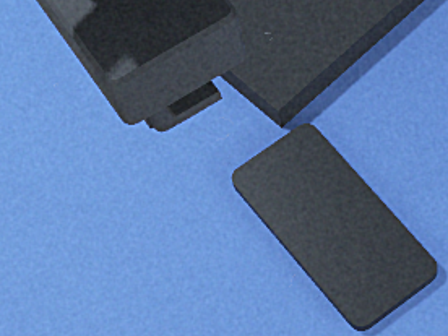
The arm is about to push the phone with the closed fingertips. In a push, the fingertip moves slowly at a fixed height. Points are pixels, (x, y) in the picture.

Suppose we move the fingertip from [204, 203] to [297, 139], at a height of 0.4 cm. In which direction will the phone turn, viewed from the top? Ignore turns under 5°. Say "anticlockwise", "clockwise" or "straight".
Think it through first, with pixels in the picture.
In the picture, it goes mostly right.
The center of mass is at [333, 224].
The push's line passes above the center of mass.
Pushing right, above the center of mass, turns it clockwise.
Answer: clockwise
